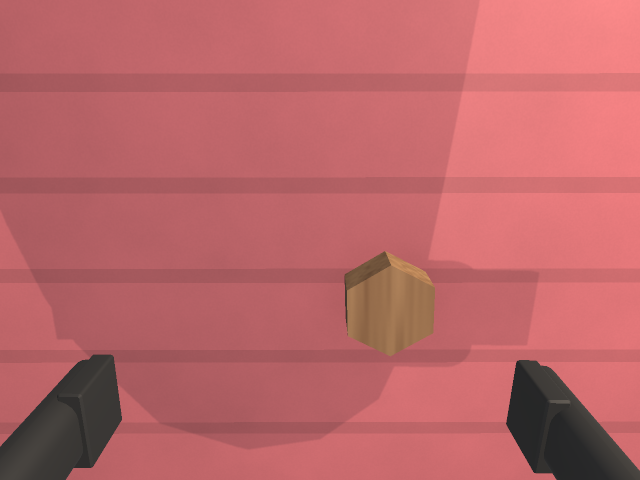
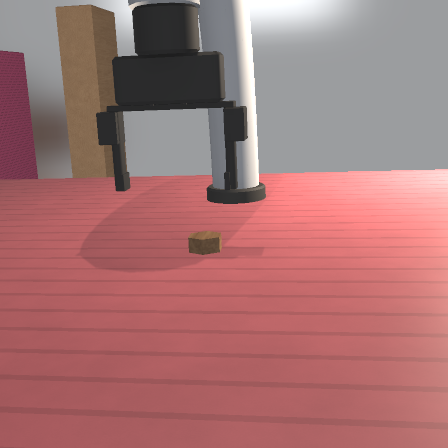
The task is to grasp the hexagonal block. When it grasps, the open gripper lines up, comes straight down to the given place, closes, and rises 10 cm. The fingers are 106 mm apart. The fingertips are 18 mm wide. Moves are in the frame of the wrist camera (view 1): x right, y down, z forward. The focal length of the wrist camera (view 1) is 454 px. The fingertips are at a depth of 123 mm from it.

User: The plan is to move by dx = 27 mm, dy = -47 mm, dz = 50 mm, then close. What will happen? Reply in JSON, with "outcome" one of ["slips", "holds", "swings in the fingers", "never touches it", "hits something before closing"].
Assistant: {"outcome": "never touches it"}
